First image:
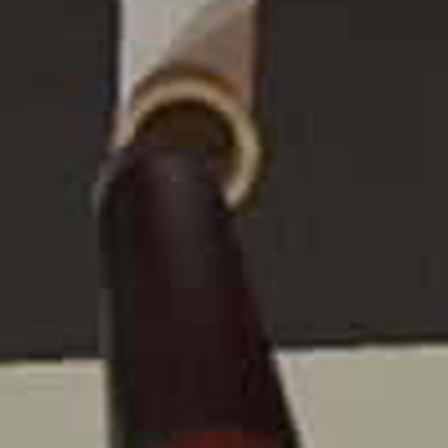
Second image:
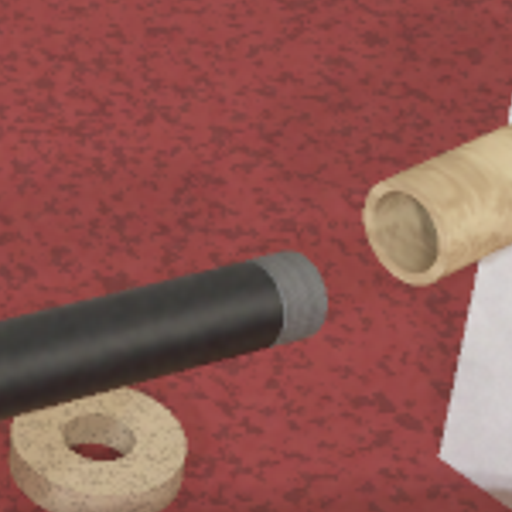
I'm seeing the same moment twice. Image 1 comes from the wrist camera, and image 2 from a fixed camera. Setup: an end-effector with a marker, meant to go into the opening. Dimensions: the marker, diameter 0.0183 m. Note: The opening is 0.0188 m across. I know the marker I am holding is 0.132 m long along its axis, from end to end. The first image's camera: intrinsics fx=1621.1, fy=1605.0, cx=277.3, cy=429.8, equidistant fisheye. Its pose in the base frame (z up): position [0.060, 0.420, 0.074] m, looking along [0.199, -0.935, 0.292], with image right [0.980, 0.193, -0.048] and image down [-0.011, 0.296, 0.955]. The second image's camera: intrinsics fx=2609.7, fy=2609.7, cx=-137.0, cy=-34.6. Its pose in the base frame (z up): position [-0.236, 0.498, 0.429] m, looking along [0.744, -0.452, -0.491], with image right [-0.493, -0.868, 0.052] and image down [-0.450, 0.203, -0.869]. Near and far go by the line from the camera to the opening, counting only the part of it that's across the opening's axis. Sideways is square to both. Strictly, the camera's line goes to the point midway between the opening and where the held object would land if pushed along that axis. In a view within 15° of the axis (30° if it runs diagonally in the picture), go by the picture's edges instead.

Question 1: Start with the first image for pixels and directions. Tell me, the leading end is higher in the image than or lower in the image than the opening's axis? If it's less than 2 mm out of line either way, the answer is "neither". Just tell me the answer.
neither
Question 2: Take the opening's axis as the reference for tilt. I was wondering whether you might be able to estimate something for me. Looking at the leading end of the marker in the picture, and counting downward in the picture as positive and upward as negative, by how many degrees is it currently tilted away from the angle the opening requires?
-8°
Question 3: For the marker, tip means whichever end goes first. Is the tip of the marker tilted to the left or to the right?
The tip is tilted to the left.
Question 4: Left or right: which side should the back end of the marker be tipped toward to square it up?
Left
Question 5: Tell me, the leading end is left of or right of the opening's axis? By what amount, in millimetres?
3.8 mm left
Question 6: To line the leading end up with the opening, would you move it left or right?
right
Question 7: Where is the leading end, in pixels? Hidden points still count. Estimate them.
(159, 191)
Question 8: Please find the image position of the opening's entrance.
(184, 152)
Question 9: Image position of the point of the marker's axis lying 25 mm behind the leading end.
(168, 245)
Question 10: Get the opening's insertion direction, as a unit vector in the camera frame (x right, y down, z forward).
[-0.06, -0.29, 0.95]
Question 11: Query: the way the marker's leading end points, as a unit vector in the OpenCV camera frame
[-0.12, -0.42, 0.90]
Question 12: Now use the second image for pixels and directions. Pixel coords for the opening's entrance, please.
(405, 232)
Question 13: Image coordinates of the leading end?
(298, 293)
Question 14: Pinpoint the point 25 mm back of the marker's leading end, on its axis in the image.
(209, 316)
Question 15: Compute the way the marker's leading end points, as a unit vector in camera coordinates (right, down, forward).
[0.82, -0.11, 0.57]
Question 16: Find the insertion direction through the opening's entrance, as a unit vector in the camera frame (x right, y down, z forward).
[0.79, -0.26, 0.55]
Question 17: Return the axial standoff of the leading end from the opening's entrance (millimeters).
36.8
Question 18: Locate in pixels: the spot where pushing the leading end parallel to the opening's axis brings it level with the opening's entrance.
(419, 236)
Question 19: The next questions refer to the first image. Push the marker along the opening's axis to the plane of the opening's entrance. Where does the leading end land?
(162, 158)
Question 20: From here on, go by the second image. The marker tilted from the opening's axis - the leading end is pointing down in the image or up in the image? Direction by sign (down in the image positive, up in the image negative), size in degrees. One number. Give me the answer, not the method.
+8
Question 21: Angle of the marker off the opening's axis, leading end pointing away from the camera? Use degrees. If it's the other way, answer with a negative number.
+3
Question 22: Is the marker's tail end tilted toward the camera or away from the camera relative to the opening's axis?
toward
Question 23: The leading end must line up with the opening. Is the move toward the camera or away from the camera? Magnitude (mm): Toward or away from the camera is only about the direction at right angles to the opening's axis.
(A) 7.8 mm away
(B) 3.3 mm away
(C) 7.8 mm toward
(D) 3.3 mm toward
B
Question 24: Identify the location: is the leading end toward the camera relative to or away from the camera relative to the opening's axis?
toward
